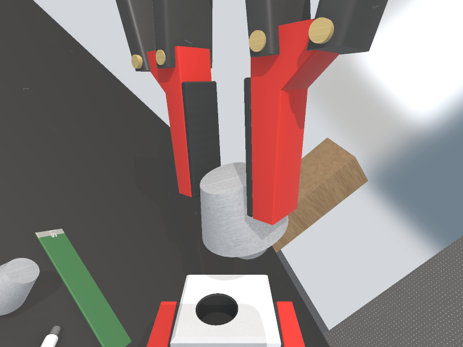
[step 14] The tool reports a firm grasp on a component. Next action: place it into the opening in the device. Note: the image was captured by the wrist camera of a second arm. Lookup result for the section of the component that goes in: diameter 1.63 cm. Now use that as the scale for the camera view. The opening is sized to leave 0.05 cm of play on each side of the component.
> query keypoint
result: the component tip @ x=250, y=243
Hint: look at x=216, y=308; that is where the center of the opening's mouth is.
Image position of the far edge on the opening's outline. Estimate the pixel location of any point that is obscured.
x=218, y=294
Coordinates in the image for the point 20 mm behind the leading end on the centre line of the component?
x=237, y=206
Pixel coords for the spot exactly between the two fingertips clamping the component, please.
x=232, y=199
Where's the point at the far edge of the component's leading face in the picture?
x=247, y=229
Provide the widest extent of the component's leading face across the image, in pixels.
38
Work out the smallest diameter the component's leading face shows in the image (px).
29
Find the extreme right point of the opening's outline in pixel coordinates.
x=236, y=308
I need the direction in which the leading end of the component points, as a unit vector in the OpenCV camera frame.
[0.26, 0.81, 0.53]
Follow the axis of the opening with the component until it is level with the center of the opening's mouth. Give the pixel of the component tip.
x=248, y=310
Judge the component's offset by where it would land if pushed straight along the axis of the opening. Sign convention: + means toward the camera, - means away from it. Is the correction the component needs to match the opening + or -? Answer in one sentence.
The correction is -.
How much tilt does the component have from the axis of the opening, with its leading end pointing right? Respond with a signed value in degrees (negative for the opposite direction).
15
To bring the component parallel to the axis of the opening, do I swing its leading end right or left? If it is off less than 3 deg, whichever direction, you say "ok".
left
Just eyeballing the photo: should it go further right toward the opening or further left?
It should go further left.
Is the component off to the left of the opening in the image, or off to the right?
It's off to the right.
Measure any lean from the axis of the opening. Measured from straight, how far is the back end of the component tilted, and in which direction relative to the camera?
17°, toward the camera
